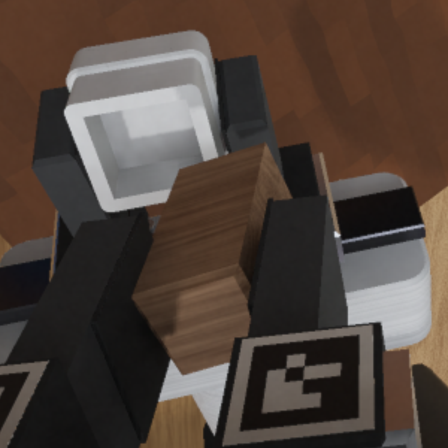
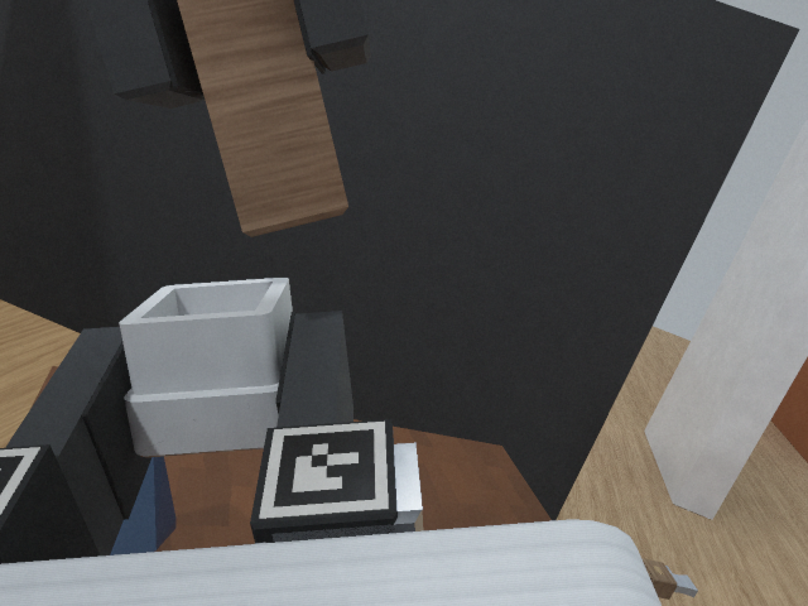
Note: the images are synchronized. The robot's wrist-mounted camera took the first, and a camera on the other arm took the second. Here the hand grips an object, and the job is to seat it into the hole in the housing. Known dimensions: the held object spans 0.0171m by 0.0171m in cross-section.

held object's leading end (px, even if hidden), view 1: [242, 189]
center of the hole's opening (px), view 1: [149, 150]
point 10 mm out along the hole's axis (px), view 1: [145, 177]
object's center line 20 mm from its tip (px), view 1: [226, 252]
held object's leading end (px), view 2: [294, 222]
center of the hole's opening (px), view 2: [211, 298]
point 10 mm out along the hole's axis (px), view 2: [203, 244]
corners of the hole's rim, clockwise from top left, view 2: [139, 318], [174, 288], [273, 281], [255, 310]
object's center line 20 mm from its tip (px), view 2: [262, 103]
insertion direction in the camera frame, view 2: [0.06, 0.96, 0.28]
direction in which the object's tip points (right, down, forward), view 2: [0.22, 0.95, 0.23]
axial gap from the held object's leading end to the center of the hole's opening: 14 mm
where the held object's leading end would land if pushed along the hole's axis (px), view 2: [302, 298]
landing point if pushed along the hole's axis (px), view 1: [240, 153]
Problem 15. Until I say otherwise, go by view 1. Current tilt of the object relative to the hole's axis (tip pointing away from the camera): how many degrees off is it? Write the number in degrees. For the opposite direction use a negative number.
1
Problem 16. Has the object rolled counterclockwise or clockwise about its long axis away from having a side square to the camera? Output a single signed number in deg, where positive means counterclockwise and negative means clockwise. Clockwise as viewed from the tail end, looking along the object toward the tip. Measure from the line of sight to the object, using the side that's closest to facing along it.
36
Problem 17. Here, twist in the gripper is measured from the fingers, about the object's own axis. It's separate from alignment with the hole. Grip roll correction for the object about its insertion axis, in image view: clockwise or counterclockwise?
clockwise
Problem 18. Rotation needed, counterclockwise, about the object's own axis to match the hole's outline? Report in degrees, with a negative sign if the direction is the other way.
-12
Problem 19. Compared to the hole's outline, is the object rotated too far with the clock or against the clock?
against
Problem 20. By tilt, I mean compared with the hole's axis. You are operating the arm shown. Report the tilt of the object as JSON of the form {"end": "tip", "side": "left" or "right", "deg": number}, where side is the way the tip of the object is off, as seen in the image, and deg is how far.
{"end": "tip", "side": "right", "deg": 9}
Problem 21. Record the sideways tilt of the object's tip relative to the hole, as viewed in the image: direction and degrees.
Right, 9°
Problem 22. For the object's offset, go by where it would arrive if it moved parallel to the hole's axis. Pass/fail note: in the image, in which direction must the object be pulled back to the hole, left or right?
Left
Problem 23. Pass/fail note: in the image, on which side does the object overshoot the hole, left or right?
Right
